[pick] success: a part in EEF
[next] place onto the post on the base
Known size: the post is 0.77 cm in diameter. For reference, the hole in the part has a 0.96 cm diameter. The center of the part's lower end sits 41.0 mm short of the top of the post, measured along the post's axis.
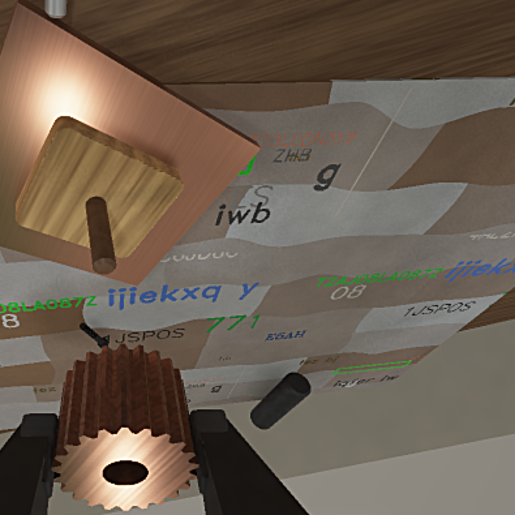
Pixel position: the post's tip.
(105, 269)

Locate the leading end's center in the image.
(123, 388)

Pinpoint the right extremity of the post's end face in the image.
(113, 268)

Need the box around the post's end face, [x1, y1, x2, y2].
[96, 263, 113, 274]

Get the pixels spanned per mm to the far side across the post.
2.1

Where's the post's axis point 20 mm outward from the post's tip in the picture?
(112, 321)

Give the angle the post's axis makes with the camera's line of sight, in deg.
48

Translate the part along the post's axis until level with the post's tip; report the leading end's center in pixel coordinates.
(106, 268)

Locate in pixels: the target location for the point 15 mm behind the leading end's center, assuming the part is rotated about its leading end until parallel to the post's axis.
(132, 448)

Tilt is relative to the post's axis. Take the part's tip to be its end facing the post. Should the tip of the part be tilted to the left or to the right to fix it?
The tip should be tilted to the left.

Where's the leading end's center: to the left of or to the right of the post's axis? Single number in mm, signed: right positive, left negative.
0

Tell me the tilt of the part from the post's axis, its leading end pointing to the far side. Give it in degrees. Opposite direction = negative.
17

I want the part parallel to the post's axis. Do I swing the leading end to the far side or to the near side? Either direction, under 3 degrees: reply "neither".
Near side

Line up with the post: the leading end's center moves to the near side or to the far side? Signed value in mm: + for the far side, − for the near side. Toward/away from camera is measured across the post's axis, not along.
0
